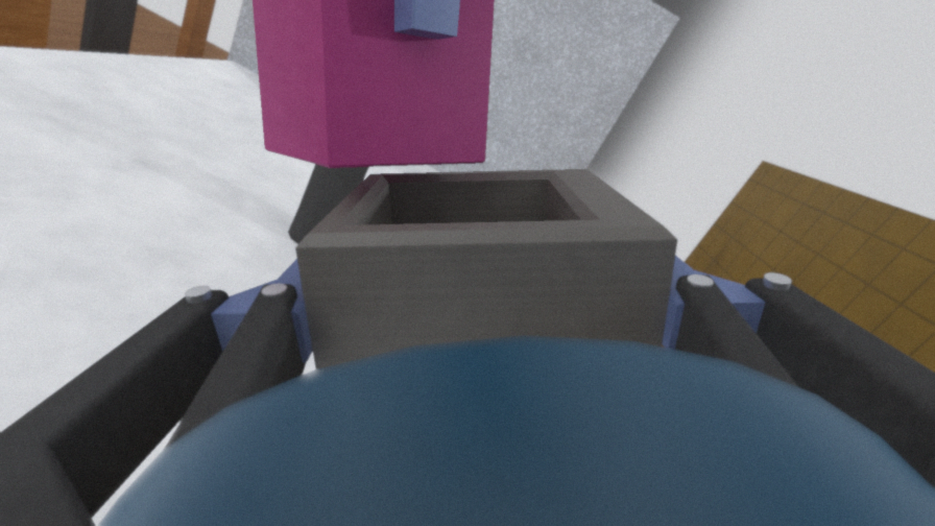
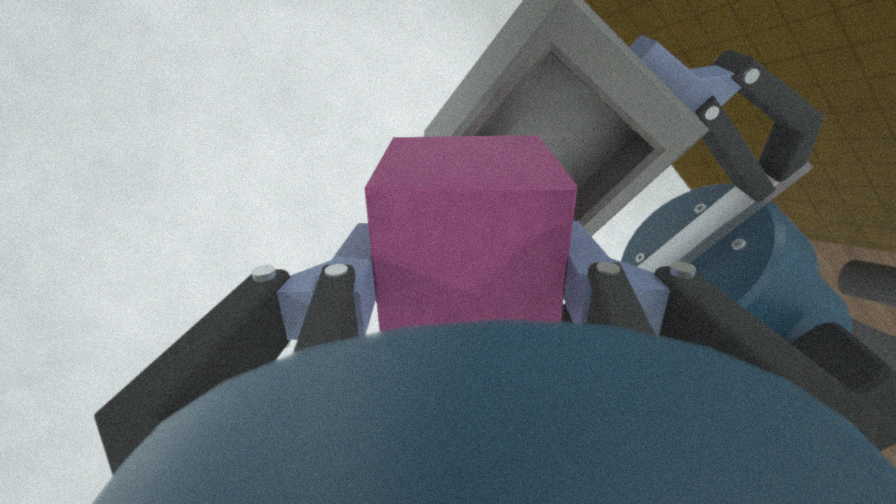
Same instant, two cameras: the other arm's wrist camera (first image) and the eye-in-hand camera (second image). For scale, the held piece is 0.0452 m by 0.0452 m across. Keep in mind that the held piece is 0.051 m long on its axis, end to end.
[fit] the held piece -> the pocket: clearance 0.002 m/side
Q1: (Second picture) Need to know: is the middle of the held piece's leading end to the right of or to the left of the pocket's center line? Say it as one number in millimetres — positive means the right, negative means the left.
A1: -31.2
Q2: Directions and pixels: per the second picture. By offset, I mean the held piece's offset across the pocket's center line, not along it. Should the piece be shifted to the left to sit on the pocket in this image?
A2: No
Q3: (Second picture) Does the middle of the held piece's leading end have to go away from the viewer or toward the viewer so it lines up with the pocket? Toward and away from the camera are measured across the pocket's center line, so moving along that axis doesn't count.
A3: toward
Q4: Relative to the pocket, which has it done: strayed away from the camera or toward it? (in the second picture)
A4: away
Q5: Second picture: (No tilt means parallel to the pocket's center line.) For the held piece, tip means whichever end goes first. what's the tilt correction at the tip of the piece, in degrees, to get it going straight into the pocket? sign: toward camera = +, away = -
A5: +6°
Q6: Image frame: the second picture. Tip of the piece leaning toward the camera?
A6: No
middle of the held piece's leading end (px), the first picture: [372, 157]
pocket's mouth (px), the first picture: [468, 192]
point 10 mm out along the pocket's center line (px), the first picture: [467, 153]
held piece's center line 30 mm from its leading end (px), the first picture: [370, 41]
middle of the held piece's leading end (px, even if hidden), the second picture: [465, 203]
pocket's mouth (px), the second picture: [551, 163]
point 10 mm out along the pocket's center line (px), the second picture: [557, 174]
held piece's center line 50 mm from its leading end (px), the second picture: [469, 279]
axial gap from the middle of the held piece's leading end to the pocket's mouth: 7.2 mm
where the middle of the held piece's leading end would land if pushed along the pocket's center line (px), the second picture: [464, 194]
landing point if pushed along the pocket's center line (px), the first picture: [375, 182]
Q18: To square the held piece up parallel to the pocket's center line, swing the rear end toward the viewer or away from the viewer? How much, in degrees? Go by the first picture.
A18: toward, 4°
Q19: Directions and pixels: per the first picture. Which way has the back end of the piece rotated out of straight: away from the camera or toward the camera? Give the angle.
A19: Away from the camera, 4°
